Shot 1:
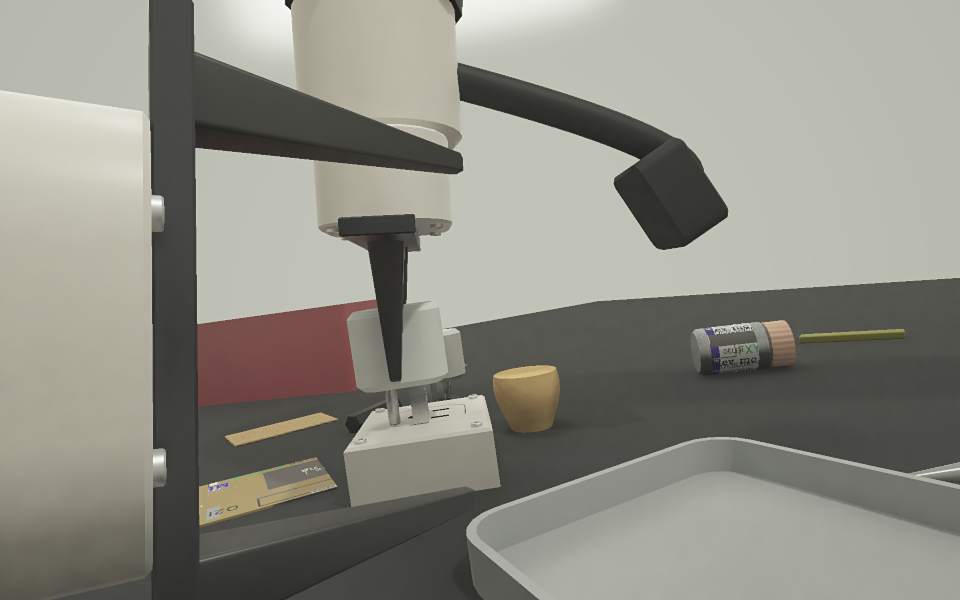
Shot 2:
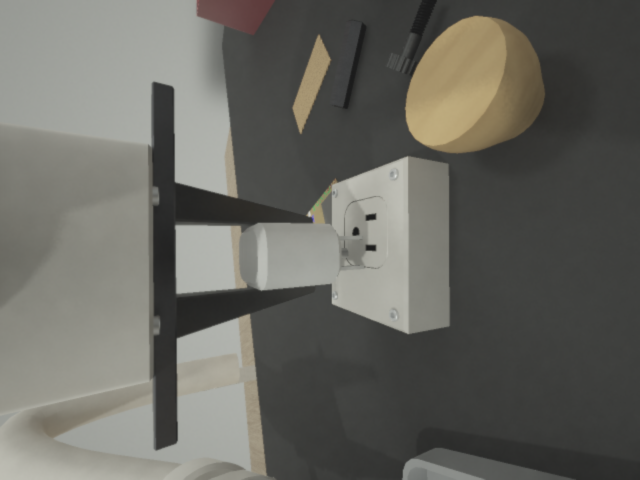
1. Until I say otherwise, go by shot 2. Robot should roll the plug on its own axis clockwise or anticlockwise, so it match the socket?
clockwise
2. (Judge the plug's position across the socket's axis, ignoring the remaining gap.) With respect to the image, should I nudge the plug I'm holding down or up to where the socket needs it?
up
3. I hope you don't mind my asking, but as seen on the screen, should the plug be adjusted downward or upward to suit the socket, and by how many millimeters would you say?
Upward, 9 mm
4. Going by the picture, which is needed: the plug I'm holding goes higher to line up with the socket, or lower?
higher
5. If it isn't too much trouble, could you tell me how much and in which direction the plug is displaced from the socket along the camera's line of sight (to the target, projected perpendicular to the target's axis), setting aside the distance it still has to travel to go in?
7 mm away from the camera
